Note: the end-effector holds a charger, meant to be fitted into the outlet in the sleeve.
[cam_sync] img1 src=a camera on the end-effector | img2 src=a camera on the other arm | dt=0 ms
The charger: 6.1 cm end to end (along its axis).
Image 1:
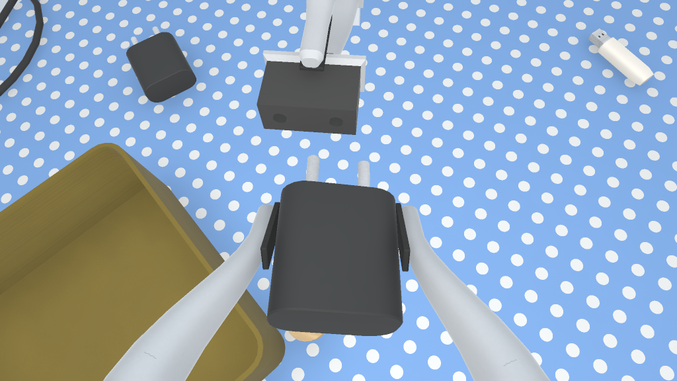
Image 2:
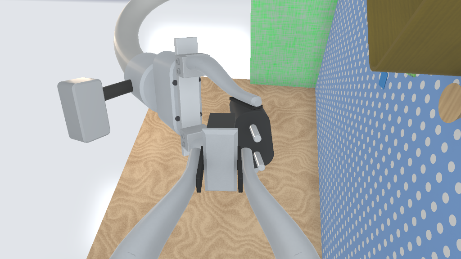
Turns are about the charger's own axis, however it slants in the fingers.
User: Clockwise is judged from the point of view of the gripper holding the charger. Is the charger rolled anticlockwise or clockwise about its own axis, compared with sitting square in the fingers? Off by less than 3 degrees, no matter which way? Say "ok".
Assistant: clockwise
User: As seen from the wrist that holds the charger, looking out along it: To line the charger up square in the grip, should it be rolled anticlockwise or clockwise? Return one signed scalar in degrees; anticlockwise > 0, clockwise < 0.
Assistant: 9
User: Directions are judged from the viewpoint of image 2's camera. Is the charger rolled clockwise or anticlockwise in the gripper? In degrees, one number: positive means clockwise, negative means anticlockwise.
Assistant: -9
